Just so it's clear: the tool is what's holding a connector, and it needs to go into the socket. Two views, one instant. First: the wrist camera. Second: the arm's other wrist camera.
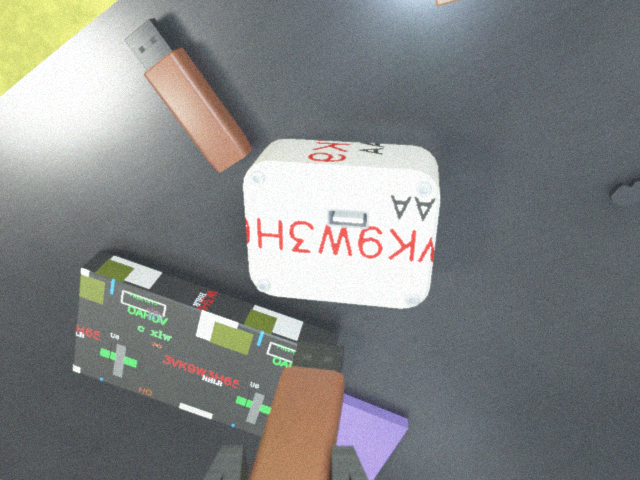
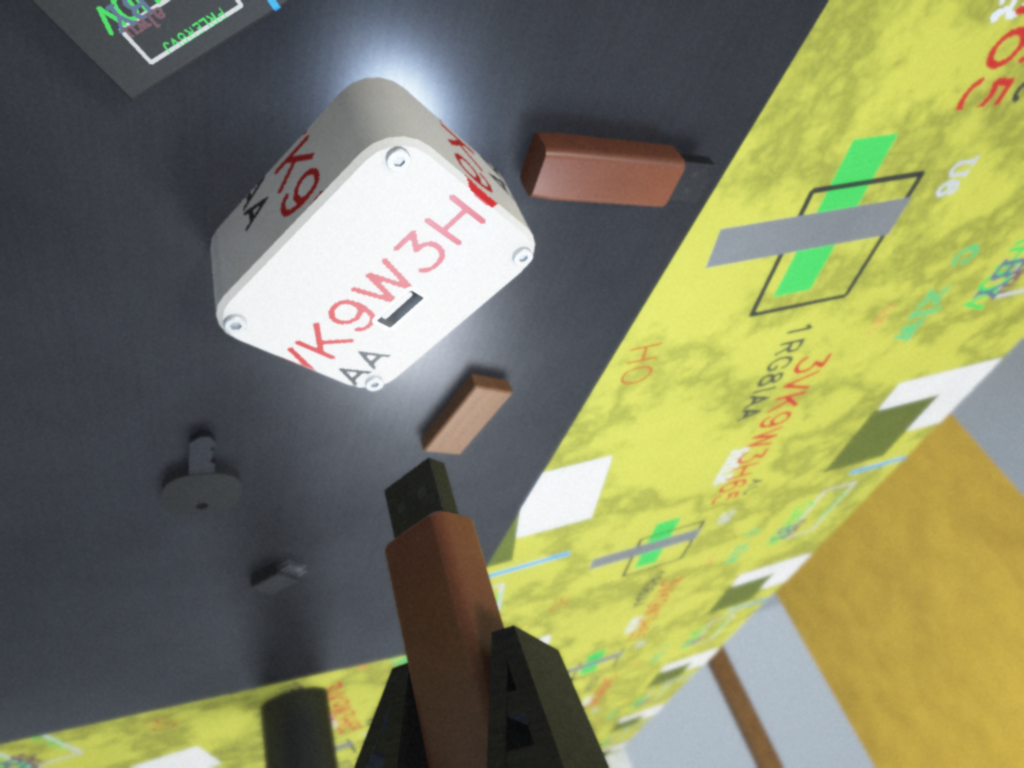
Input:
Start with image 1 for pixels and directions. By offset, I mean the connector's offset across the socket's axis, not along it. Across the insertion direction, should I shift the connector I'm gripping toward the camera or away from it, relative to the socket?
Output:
I should shift it toward the camera.
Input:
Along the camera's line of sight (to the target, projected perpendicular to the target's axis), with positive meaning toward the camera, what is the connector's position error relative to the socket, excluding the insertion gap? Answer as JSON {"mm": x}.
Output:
{"mm": -12}
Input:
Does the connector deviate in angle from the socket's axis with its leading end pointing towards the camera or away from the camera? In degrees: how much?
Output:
1 deg towards
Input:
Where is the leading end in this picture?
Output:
(321,349)
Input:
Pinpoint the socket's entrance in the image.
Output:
(347,218)
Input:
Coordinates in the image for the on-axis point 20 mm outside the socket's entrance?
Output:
(339,248)
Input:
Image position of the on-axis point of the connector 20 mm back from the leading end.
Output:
(307,409)
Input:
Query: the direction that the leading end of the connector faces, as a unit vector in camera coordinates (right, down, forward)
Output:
[0.16, -0.48, 0.86]
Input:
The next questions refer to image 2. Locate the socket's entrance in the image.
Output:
(400,309)
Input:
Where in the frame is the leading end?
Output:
(413,476)
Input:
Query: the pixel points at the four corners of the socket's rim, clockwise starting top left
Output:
(375,320), (410,288), (425,297), (390,328)
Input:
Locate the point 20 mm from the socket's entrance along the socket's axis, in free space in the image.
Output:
(419,370)
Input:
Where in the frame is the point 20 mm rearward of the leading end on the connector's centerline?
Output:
(438,575)
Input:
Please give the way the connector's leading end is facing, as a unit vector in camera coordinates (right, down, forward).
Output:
[-0.29, -0.76, 0.58]
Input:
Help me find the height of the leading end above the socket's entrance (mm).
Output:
52
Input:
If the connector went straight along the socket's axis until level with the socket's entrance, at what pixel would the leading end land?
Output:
(362,288)
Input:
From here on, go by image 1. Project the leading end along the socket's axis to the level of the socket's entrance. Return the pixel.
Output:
(346,250)
